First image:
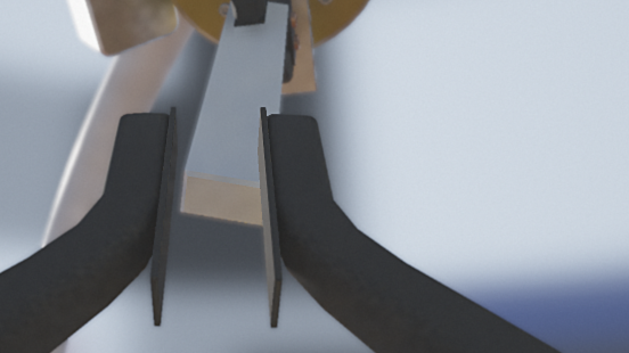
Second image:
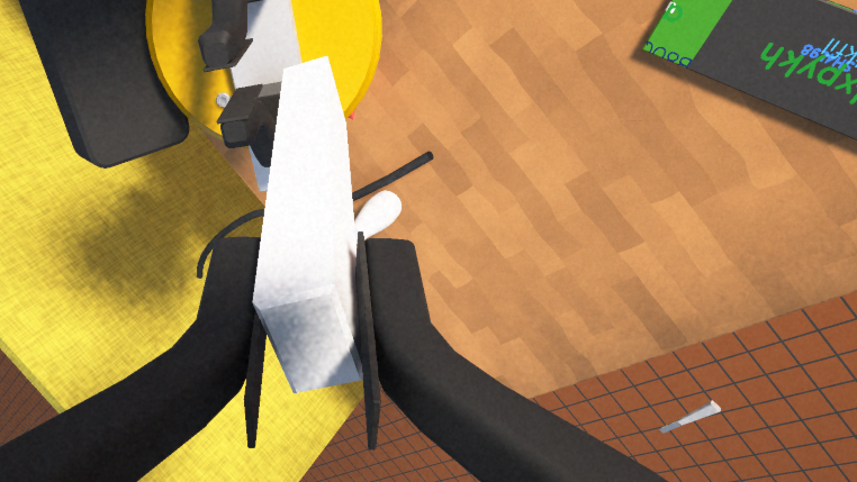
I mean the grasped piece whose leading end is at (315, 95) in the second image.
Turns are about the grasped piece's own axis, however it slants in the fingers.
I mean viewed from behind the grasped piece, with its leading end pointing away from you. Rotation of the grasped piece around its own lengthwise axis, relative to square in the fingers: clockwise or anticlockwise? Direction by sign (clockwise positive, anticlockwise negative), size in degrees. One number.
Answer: -17.0
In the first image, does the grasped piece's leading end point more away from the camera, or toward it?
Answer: Toward
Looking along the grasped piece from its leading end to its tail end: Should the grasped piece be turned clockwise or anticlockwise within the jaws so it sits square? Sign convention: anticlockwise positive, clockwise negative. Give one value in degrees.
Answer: 17.0
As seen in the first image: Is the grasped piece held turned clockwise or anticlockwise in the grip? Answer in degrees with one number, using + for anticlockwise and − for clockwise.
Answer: -17.0
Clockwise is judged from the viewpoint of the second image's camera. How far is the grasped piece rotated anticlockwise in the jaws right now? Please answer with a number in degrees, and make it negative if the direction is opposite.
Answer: 17.0
